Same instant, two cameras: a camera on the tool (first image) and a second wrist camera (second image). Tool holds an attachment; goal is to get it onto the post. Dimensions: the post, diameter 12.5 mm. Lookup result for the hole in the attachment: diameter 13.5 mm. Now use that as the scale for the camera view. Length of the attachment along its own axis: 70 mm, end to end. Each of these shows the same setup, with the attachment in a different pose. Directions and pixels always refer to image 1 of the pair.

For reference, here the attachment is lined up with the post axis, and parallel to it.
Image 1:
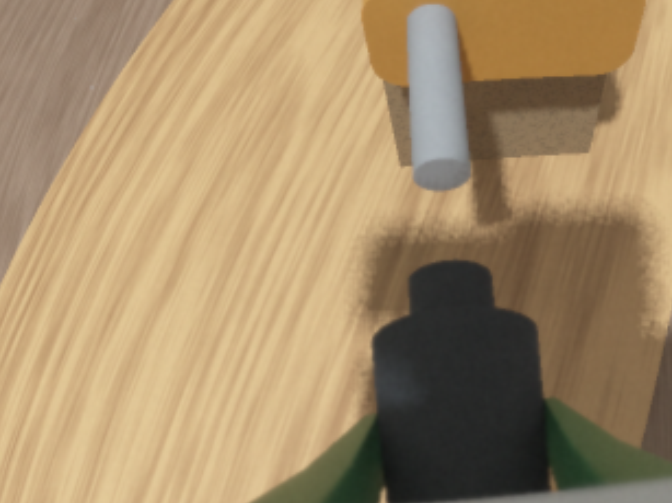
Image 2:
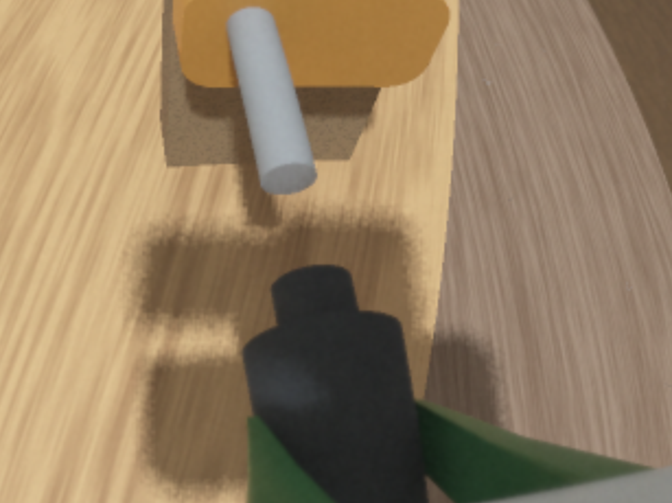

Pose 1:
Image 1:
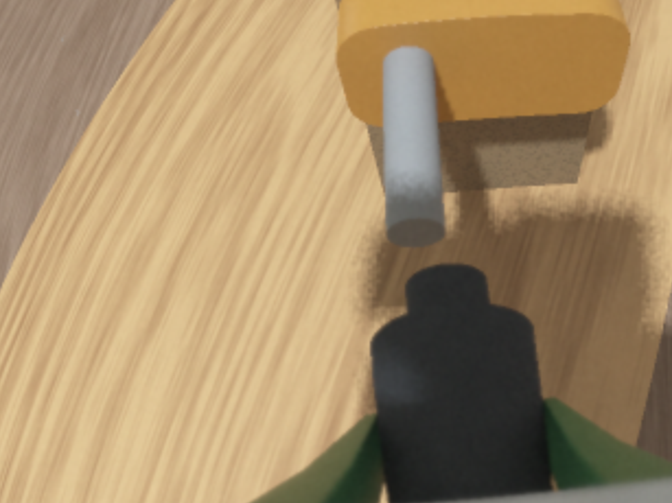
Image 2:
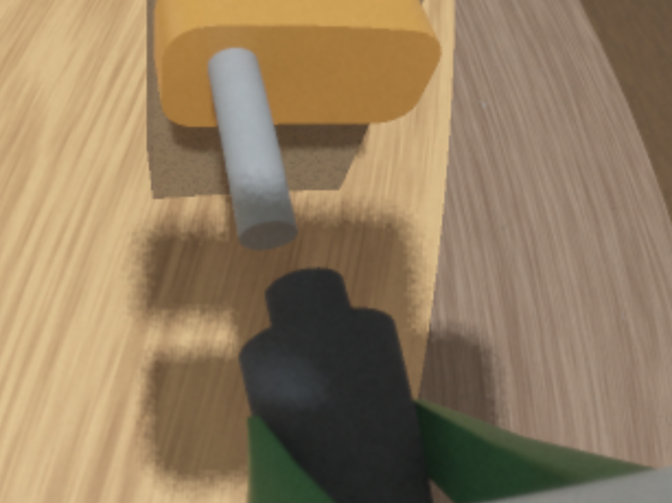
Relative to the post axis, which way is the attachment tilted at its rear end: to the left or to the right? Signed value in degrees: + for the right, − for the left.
1

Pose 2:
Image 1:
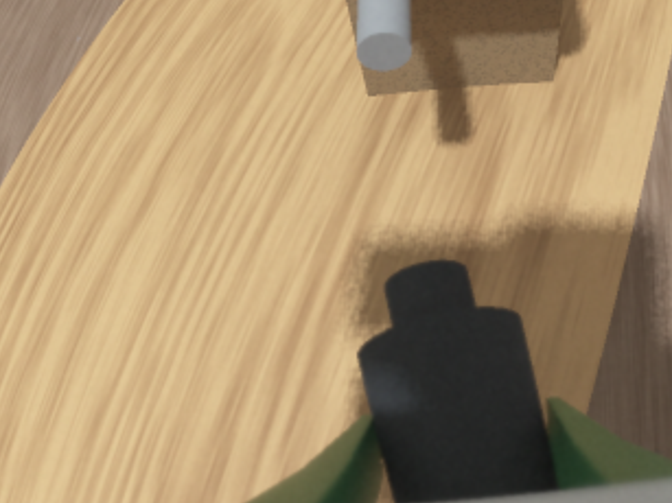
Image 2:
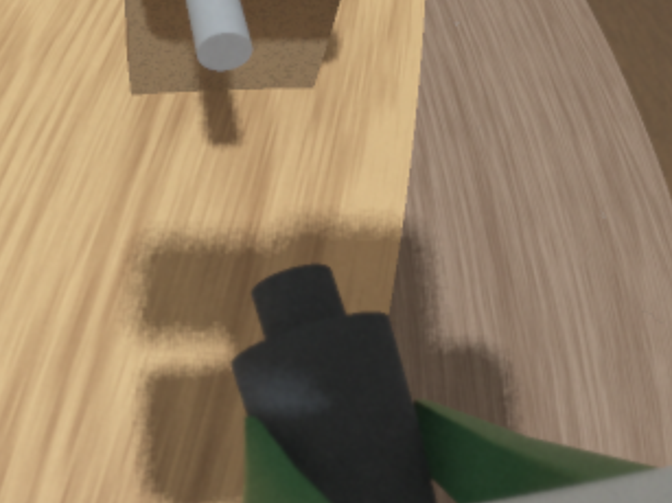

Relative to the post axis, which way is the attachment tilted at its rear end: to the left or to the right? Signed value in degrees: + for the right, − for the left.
9

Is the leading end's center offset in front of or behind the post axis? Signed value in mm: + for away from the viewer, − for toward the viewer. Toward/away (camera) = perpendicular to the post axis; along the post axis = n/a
7.8
